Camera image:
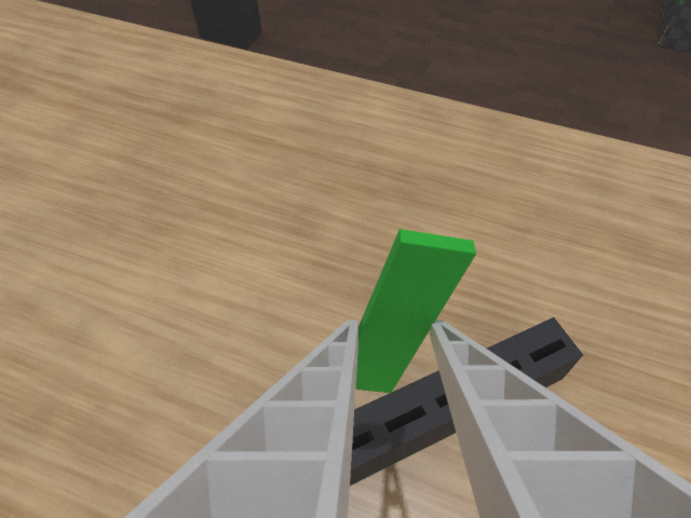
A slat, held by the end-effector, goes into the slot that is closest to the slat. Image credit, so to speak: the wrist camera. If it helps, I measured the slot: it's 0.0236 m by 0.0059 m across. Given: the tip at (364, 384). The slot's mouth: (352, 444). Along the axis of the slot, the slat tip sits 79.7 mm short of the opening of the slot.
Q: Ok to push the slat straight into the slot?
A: No. Swing the slat's top 12 degrees left and 6 degrees closer to the camera, pivoting on its tip. Turn it 26 degrees counterclockwise, as seen from its top. Move the slat 4 mm left and 2 mm closer to the camera. Then push it straight in.

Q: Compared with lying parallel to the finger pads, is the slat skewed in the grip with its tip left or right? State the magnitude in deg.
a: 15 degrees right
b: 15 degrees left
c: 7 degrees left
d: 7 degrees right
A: b

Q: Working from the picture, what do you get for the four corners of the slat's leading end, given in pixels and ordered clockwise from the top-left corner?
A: (337, 376), (390, 381), (391, 393), (337, 387)

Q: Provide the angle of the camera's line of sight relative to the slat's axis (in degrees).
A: 30

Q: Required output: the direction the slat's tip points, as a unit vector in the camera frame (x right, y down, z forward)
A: [-0.22, 0.63, 0.75]

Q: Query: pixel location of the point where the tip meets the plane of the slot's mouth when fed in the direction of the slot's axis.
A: (360, 439)

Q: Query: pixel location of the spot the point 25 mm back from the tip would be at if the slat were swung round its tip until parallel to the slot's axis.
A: (365, 360)

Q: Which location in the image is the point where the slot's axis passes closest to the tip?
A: (354, 389)
